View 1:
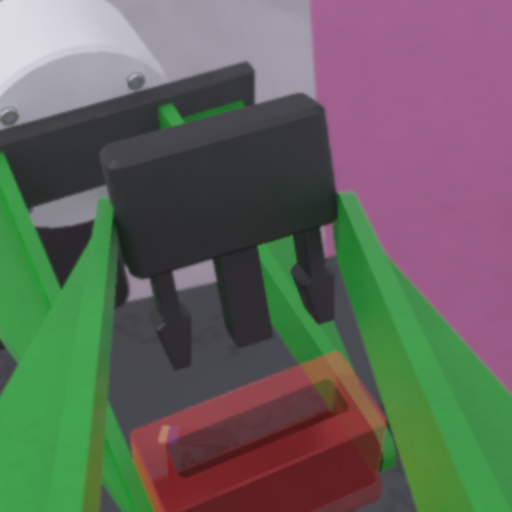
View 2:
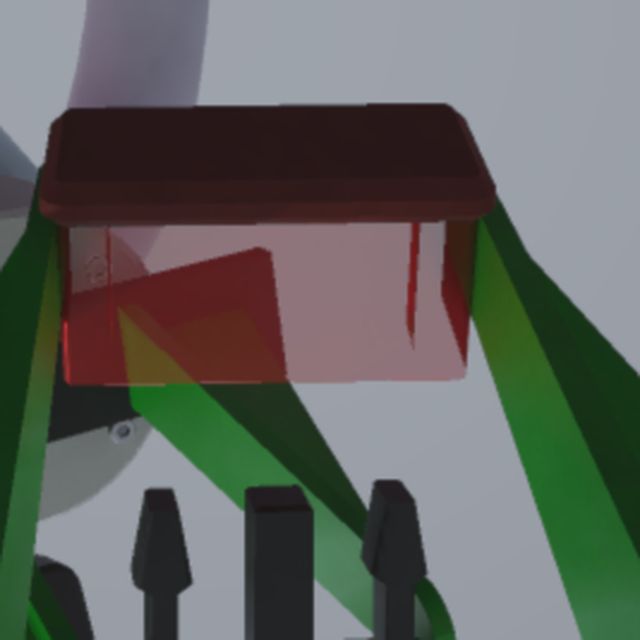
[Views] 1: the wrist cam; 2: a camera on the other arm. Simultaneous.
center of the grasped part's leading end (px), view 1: x=249, y=334
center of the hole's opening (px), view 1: x=258, y=426
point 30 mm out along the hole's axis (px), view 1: x=263, y=312
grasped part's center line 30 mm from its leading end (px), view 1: x=220, y=174
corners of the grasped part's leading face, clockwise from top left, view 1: x=164, y=349, x=319, y=300, x=335, y=319, x=174, y=371
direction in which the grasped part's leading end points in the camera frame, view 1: [0.18, 0.93, 0.31]
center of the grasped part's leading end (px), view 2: x=278, y=495
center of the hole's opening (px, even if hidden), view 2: x=260, y=337
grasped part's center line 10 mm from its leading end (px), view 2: x=278, y=586
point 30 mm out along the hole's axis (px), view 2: x=257, y=552
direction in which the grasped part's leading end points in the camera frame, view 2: [0.00, -1.00, -0.03]
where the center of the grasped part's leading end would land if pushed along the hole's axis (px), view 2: x=281, y=379
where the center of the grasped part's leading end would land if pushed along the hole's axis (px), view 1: x=248, y=388
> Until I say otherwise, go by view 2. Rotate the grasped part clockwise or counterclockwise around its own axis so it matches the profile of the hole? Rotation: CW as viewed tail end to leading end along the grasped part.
counterclockwise
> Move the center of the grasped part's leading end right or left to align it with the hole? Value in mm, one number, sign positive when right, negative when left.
-2.3
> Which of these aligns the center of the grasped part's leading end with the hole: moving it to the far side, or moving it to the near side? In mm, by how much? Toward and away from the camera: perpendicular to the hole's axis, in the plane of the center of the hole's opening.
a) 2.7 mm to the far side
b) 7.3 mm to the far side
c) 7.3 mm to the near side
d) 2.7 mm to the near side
b
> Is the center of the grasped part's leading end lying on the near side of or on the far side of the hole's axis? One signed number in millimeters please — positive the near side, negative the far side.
7.3
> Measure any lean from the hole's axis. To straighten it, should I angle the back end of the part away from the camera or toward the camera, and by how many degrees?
Away from the camera, 20 degrees
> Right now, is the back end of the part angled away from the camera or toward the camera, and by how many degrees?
Toward the camera, 20 degrees
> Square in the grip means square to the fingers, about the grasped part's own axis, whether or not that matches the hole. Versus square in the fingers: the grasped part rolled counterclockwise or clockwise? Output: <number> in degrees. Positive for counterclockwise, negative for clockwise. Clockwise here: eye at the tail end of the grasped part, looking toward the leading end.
14
